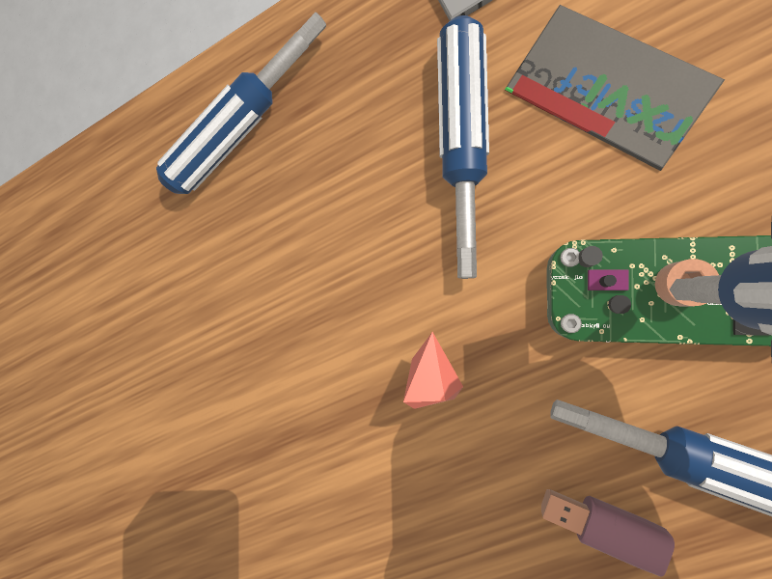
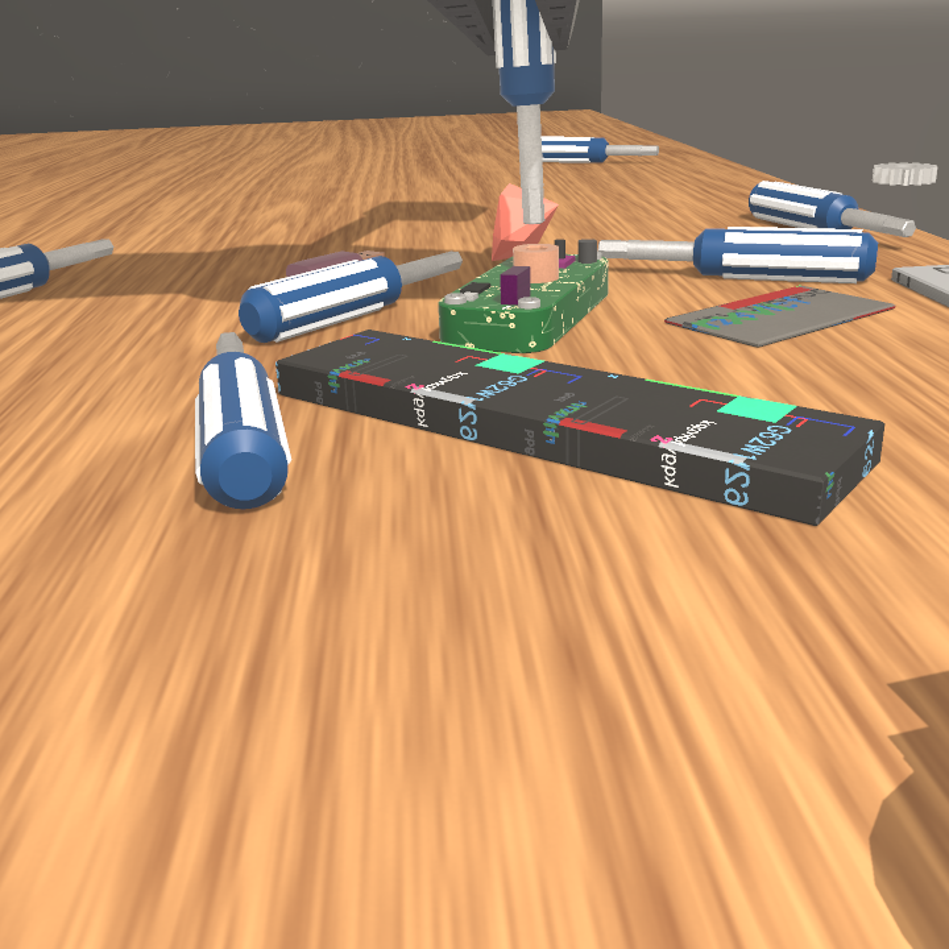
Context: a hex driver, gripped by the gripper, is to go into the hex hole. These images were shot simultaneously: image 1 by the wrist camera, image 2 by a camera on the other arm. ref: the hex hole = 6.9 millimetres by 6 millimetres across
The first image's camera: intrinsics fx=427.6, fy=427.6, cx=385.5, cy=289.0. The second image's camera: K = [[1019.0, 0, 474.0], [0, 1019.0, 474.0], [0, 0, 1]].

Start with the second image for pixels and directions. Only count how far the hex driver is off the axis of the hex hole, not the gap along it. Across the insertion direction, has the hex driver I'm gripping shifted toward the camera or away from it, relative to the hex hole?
It has shifted away from the camera.

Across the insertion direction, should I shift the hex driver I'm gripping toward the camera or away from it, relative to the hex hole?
I should shift it toward the camera.

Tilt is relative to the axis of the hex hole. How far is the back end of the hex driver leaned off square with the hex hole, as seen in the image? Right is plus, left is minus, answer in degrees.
-2°
